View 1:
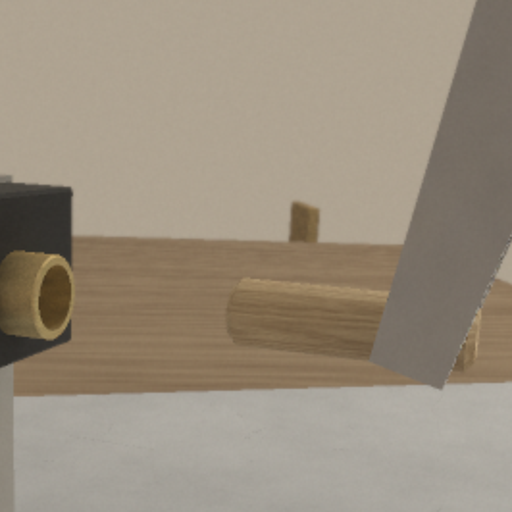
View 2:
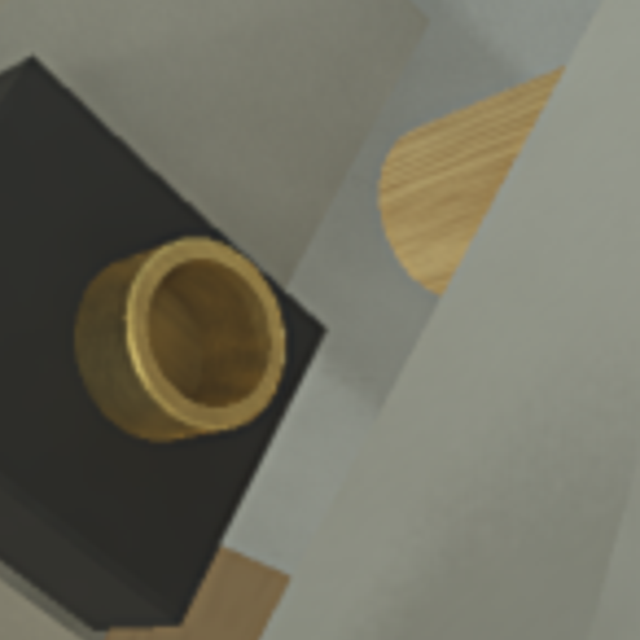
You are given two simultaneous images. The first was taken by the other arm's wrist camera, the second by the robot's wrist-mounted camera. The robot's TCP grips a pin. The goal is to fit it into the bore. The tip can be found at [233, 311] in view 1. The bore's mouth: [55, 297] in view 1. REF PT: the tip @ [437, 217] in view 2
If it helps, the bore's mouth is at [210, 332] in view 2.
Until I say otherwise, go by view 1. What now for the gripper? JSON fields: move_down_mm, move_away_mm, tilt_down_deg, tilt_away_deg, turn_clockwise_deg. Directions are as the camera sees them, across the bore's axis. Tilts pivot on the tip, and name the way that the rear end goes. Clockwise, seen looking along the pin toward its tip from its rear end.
{"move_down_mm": 1.3, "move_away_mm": -4.8, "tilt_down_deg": 0, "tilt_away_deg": -2, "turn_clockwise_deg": 0}
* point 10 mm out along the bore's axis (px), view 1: [101, 303]
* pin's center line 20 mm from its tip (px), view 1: [337, 322]
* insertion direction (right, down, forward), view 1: [-0.94, -0.13, 0.32]
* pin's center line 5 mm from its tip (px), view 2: [482, 200]
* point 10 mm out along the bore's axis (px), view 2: [278, 314]
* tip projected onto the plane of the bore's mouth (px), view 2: [167, 300]
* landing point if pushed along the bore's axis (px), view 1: [67, 292]
